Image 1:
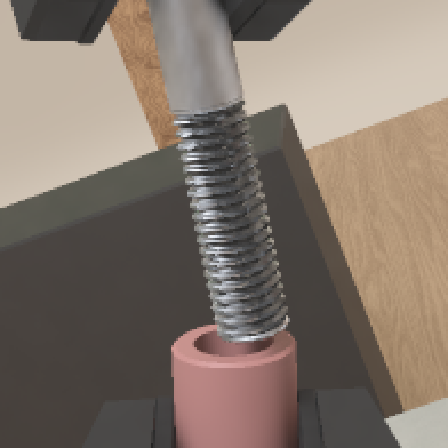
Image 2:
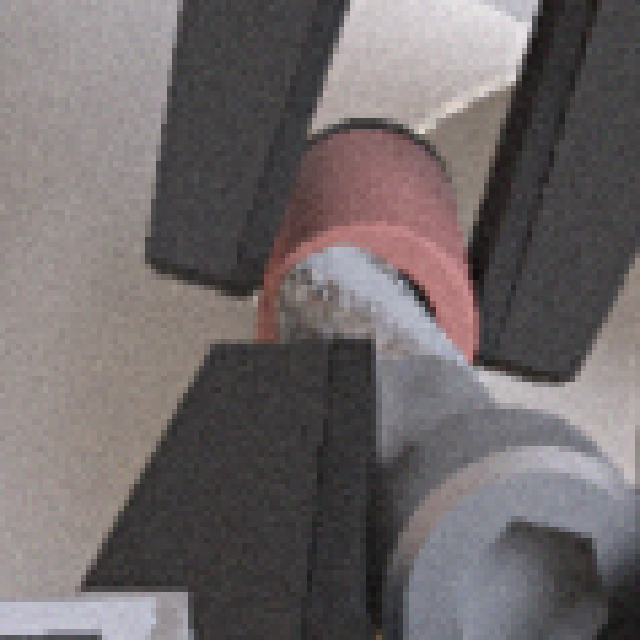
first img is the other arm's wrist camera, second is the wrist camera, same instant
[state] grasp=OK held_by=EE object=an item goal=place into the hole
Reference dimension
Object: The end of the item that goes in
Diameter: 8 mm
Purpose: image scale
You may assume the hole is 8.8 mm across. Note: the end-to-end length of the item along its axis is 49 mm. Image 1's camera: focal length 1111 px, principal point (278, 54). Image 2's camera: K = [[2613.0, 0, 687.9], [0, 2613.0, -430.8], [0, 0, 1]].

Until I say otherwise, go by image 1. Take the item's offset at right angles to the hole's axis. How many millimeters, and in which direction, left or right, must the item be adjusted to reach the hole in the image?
2 mm, left
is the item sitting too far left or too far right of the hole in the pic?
too far right
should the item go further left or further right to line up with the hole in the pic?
further left
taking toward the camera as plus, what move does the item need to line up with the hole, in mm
-2 mm
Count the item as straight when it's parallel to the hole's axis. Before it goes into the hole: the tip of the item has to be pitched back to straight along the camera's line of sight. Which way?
Toward the lens
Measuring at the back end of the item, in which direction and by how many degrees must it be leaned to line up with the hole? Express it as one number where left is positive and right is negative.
-9°
